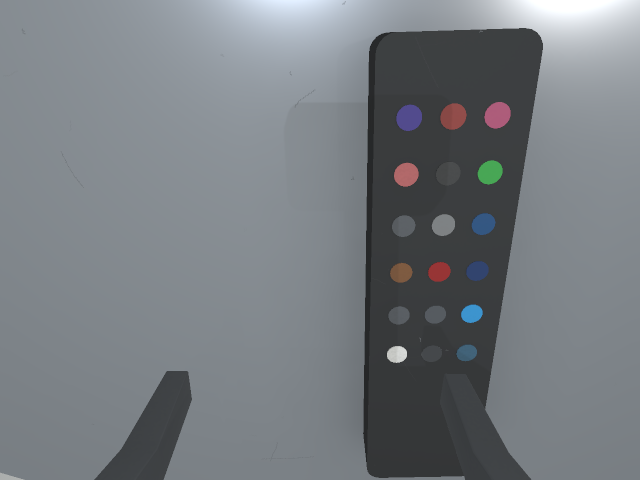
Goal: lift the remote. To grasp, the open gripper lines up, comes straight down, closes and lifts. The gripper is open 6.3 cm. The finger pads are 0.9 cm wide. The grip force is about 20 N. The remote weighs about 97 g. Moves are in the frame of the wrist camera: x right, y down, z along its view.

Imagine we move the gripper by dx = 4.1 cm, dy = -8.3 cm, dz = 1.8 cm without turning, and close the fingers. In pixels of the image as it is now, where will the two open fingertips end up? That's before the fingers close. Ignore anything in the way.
[348, 81] and [565, 84]

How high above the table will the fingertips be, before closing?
0.5 cm

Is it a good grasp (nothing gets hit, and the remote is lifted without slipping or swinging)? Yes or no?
Yes
